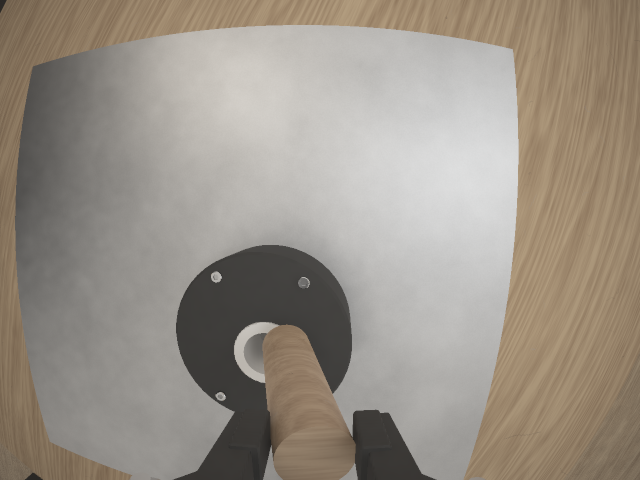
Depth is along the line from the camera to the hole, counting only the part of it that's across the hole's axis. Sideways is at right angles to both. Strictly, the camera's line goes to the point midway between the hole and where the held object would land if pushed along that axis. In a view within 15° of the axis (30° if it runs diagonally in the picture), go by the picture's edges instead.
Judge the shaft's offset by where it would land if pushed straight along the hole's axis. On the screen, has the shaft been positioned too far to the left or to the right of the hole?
It has been positioned too far to the right.
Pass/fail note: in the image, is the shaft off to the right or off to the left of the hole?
Off to the right
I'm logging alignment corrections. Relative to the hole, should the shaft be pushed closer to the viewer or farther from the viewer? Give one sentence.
It should be pushed farther from the viewer.
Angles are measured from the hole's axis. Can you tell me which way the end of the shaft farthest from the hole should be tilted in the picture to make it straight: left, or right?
Left
